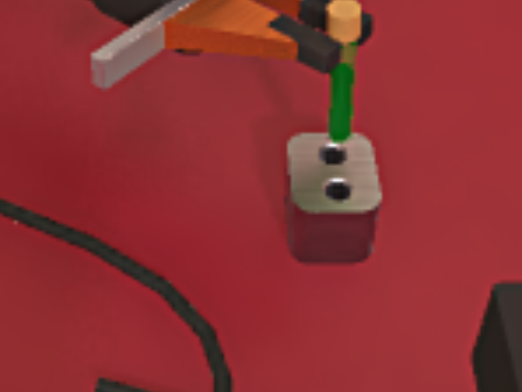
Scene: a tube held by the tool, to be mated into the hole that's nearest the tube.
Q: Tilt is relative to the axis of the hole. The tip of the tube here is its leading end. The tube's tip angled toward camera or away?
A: away
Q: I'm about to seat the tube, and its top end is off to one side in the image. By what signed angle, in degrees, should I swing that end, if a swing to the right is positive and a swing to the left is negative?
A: 3°
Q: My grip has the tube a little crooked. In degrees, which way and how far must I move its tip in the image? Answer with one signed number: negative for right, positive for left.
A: 3°
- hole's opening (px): (333, 154)
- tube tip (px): (339, 136)
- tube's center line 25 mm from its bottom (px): (341, 87)
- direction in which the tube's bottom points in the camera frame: [0.05, 0.67, 0.74]
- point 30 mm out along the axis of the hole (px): (339, 93)
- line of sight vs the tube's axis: 43°
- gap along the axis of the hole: 10 mm
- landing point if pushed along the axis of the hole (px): (337, 155)
